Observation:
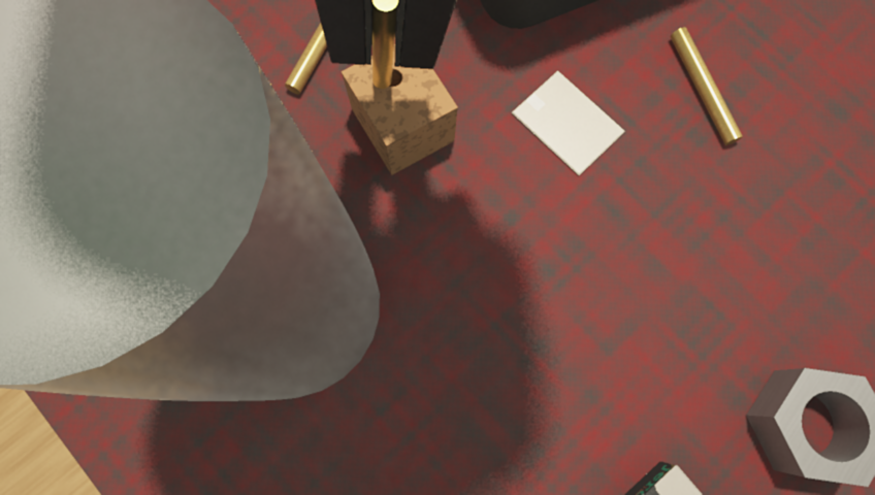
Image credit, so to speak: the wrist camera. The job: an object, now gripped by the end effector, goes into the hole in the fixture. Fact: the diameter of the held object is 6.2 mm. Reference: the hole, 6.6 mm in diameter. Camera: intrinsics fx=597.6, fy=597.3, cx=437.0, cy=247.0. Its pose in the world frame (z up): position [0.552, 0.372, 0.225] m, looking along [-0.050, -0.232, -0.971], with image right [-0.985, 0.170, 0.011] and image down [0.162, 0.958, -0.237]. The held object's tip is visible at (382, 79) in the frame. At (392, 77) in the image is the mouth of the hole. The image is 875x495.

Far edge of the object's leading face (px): (380, 70)
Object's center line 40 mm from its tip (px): (384, 14)
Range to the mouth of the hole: 20.4 cm
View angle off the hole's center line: 30 deg
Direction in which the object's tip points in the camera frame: [-0.11, 0.15, 0.98]
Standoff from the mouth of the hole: 2.0 mm
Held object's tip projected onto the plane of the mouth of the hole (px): (382, 82)
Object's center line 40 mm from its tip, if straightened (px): (369, 0)
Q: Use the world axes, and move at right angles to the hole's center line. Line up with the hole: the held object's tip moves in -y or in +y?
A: -y
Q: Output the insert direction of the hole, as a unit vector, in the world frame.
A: [0.00, 0.00, -1.00]
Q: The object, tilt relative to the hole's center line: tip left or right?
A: Left
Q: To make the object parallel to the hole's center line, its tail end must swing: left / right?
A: Left
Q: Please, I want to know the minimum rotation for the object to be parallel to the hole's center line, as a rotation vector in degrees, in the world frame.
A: [6, 5, 0]
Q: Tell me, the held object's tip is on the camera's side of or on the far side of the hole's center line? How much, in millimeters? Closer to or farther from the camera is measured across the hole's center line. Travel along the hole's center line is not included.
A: Camera's side, 1.3 mm
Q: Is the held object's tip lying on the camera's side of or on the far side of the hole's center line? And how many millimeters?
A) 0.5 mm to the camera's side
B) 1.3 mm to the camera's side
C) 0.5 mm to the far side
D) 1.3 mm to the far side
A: B
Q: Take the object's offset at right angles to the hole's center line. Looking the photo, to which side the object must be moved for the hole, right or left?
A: Right
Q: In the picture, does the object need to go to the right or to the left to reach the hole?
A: It needs to go to the right.
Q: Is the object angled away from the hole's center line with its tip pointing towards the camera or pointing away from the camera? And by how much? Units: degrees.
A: Away, 6 deg
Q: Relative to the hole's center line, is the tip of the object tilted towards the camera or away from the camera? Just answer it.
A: Away
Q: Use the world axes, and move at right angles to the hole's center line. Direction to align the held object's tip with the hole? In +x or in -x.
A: -x
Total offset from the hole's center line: 3.8 mm
